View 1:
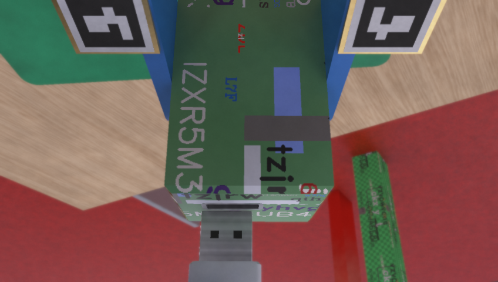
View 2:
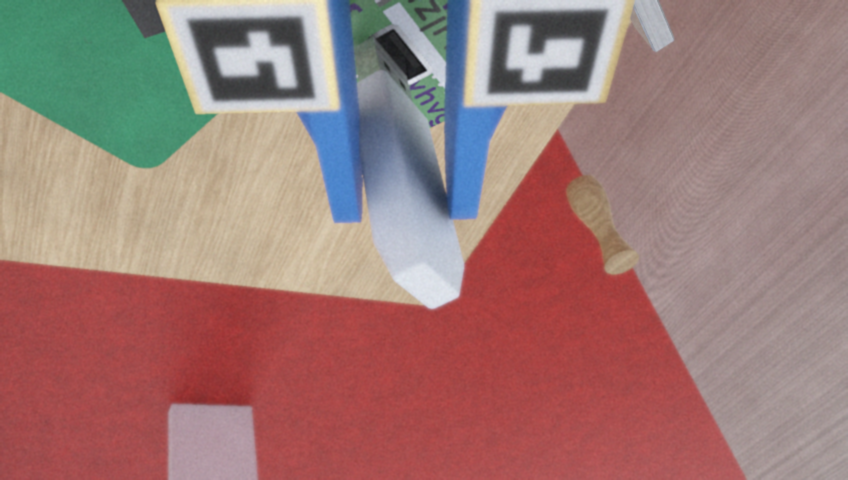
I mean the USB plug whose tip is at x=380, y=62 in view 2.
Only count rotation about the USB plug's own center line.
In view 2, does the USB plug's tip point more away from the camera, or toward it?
away
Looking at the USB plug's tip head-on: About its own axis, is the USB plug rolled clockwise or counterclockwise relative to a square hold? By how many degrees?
clockwise, 31.1°
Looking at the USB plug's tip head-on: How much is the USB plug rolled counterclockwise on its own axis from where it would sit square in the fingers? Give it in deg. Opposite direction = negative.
-31.1
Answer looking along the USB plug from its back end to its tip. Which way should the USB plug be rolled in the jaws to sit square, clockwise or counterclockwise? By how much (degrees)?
clockwise, 31.1°
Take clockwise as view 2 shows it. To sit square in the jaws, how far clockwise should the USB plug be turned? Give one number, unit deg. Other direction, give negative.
+31.1
